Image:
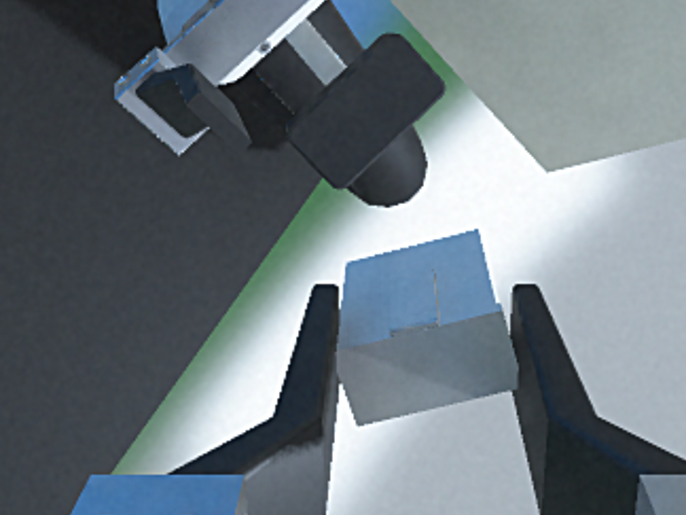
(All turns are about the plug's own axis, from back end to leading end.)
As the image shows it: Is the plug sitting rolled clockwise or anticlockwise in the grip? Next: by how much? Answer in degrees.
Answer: Anticlockwise, 16°

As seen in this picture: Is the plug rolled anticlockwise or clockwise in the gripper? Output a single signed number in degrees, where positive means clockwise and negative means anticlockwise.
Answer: -16

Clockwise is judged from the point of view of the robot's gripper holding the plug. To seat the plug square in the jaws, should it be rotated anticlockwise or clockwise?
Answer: Clockwise

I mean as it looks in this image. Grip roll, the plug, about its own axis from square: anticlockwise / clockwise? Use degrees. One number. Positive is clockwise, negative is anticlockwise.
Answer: -16
